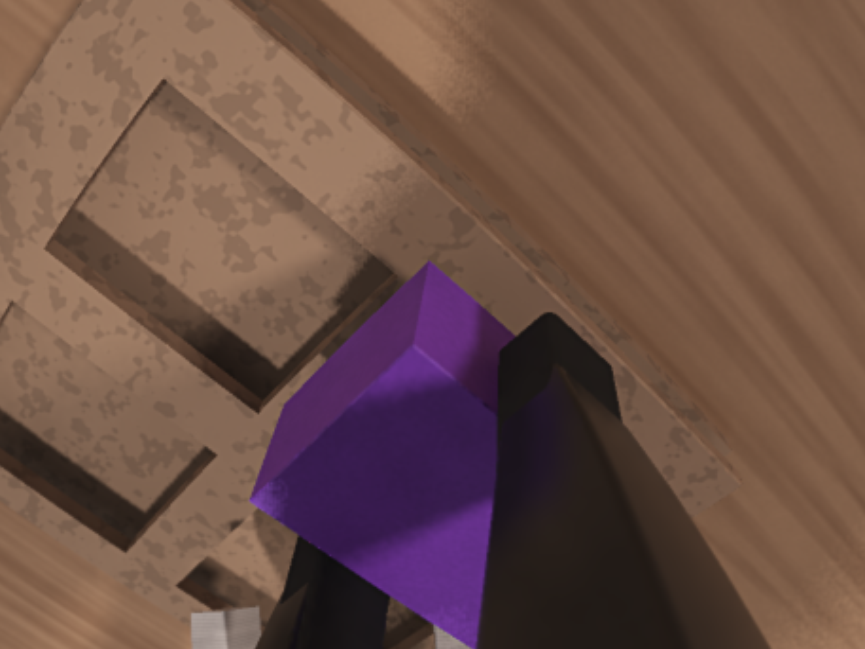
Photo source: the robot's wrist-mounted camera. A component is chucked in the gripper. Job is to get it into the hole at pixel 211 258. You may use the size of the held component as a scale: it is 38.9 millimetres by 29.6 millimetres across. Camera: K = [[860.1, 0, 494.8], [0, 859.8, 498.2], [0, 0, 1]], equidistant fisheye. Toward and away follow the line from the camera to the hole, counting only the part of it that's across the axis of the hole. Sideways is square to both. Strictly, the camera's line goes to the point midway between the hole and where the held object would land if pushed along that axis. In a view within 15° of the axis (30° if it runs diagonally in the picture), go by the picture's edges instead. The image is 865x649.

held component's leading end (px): (461, 422)
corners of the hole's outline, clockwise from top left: (163, 78), (398, 276), (257, 413), (43, 248)

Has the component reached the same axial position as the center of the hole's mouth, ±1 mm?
no
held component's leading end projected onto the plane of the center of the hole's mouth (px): (464, 382)

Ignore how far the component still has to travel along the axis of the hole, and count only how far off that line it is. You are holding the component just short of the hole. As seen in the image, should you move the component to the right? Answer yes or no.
No

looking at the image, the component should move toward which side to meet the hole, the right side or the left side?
the left side

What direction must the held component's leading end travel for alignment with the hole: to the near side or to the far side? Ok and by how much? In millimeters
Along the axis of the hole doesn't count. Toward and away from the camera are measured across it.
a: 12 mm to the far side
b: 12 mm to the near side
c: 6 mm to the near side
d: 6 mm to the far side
c

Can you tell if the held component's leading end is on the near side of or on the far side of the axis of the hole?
far side
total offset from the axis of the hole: 41 mm
